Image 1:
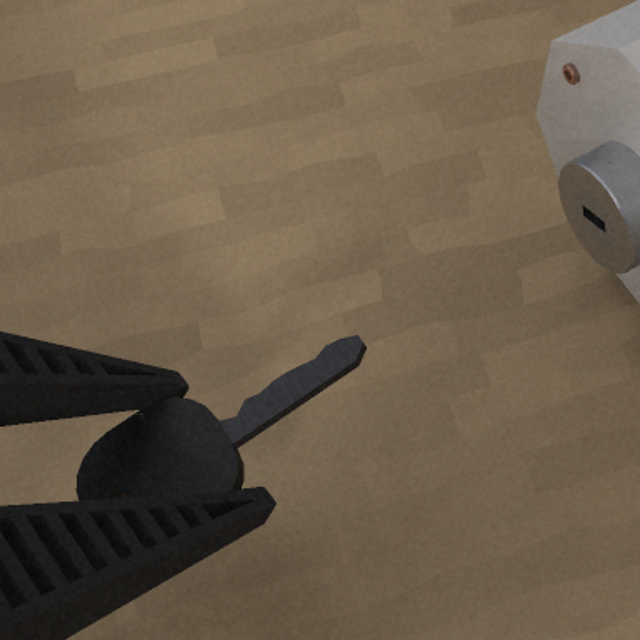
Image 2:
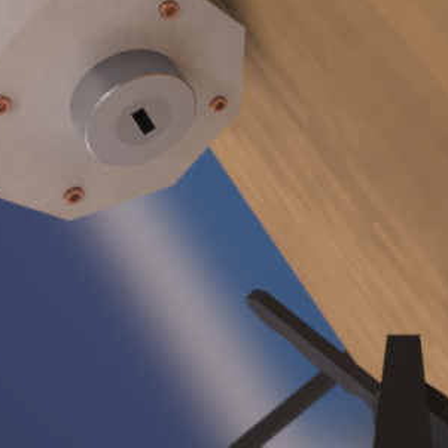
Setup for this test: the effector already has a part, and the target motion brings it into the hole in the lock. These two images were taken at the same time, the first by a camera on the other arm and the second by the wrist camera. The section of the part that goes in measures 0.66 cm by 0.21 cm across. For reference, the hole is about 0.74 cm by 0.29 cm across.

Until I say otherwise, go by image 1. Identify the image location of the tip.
(362, 341)
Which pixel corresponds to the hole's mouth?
(594, 219)
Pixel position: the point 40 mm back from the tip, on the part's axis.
(170, 471)
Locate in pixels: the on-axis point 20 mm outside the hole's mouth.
(510, 264)
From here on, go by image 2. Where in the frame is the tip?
(250, 296)
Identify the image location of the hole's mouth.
(143, 121)
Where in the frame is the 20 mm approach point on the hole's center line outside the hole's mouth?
(179, 177)
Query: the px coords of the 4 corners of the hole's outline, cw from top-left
(130, 114), (142, 106), (156, 127), (144, 135)
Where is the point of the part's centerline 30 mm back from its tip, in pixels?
(386, 407)
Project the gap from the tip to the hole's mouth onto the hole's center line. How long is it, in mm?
52.6 mm
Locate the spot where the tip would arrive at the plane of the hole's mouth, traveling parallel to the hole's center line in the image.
(140, 122)
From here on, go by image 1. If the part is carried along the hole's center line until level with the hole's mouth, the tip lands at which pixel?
(594, 216)
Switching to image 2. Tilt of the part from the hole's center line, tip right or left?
Left
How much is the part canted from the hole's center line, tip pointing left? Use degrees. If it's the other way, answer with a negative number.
16
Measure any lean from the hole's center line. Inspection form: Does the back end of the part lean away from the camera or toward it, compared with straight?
The back end leans 8° away from the camera.
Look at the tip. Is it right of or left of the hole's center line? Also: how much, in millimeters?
Left, 0.7 mm
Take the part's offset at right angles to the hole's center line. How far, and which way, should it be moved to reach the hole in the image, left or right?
0.7 mm right
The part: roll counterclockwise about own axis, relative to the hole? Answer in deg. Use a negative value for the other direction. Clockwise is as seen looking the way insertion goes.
-12
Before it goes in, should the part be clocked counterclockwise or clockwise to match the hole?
counterclockwise
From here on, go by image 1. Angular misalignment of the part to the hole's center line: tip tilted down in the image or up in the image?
Up
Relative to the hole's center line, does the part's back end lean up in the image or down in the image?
Down
